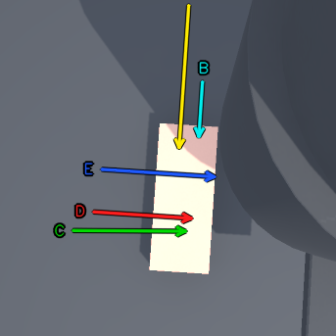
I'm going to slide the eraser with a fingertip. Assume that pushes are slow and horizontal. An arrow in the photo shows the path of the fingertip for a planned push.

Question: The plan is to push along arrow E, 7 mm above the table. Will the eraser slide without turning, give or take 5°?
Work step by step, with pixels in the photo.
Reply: The push goes from (102, 169) to (214, 176).
In the photo, it goes mostly right.
The center of mass is at (184, 198).
The push's line passes above the center of mass.
Pushing right, above the center of mass, turns it clockwise.
Answer: No
